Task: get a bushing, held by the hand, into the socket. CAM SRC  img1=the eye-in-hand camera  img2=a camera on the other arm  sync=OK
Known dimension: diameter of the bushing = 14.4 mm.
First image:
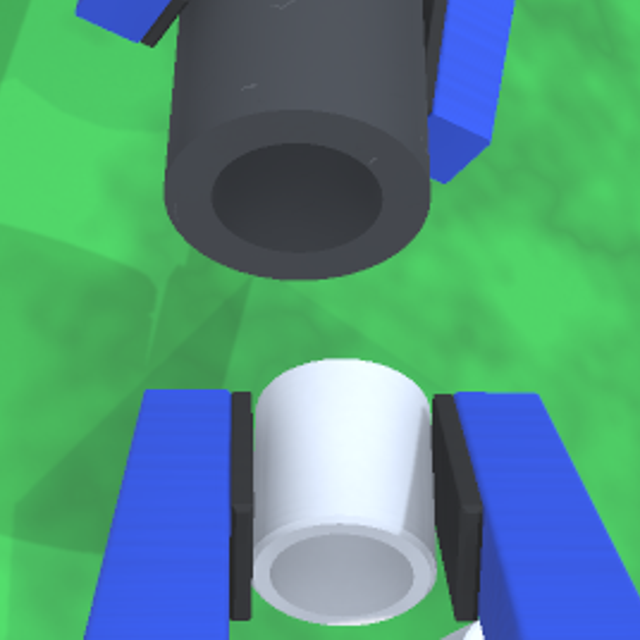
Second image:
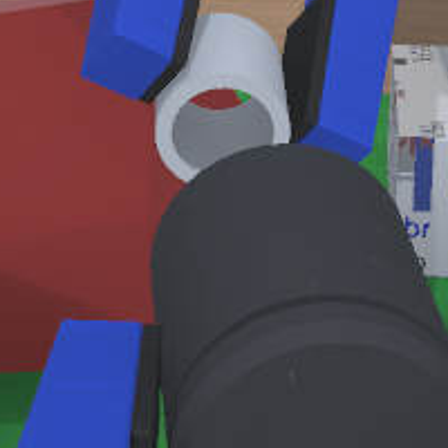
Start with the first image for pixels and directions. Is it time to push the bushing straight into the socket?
Not yet. Tilt the bushing's tail end 5.5° further from the camera, pivoting on its leading end. Shift the bushing 4.2 mm to the left. Then guide it straight in.
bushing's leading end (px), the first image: (343, 415)
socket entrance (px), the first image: (297, 199)
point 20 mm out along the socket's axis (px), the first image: (292, 384)
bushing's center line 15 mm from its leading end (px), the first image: (341, 574)
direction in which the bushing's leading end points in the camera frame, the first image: [0.03, -0.65, 0.76]
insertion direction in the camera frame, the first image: [0.02, -0.72, 0.69]
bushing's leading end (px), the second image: (222, 133)
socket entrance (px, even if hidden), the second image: (279, 261)
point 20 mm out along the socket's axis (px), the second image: (257, 167)
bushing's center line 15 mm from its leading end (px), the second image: (218, 68)
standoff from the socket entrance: 23.3 mm
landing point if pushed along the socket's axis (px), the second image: (244, 238)
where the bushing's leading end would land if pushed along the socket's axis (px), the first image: (342, 196)
